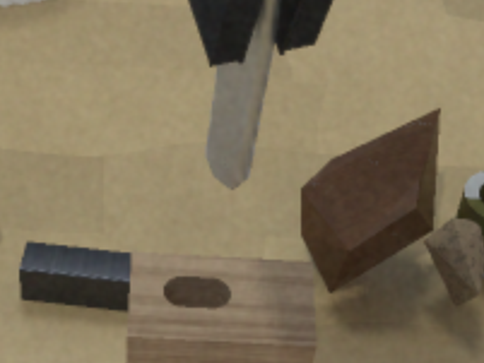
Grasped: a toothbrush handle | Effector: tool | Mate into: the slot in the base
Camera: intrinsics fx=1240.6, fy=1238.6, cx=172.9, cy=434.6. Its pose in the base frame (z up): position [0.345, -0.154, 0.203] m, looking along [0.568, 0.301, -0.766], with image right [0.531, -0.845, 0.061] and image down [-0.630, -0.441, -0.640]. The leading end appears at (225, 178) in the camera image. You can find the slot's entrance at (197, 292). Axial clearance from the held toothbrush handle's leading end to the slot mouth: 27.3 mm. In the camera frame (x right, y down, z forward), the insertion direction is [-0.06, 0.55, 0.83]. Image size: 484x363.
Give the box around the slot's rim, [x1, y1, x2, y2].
[163, 276, 230, 308]

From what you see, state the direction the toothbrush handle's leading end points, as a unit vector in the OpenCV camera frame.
[-0.06, 0.41, 0.91]

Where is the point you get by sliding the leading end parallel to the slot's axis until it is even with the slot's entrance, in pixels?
(210, 288)

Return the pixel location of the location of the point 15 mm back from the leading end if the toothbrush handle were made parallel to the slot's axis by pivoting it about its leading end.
(234, 107)

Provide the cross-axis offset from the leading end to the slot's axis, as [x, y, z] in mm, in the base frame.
[-2.1, 1.6, -0.1]

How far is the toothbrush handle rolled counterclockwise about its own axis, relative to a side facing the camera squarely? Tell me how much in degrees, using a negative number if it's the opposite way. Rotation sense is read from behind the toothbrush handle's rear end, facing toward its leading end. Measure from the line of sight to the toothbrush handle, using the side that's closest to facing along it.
-35

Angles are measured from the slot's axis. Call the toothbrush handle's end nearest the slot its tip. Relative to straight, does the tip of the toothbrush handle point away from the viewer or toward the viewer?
away

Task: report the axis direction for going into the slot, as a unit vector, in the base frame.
[0.10, 0.06, -0.99]

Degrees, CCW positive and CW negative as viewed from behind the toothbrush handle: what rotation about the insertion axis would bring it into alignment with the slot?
41°

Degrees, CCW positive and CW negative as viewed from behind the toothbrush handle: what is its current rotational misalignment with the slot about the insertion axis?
-41°

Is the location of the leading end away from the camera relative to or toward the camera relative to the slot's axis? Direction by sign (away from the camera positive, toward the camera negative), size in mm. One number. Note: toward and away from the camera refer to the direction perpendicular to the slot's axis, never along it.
1.2

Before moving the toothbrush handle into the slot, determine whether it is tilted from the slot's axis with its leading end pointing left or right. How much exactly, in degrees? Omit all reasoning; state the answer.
1 deg left
